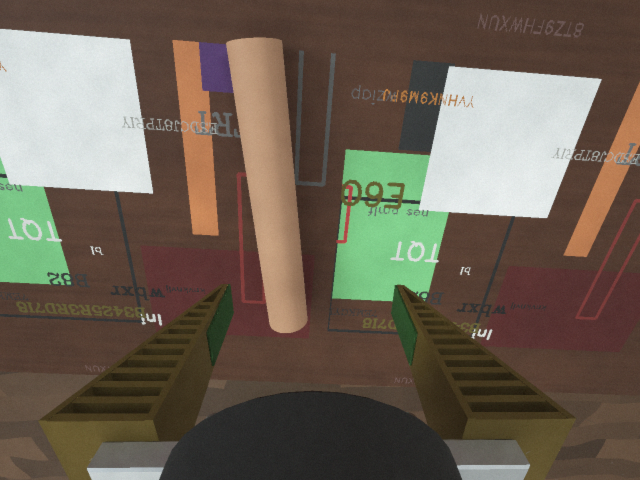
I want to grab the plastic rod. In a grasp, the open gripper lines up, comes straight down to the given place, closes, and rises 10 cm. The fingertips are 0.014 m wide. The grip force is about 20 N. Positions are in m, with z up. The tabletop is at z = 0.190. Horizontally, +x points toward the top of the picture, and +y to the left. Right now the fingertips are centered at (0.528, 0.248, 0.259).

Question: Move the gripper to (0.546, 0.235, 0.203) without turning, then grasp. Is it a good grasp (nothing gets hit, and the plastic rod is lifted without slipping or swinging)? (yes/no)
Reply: no

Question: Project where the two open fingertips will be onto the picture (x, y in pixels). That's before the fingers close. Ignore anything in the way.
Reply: (279, 208) and (397, 210)

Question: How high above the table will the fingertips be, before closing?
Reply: 0.013 m
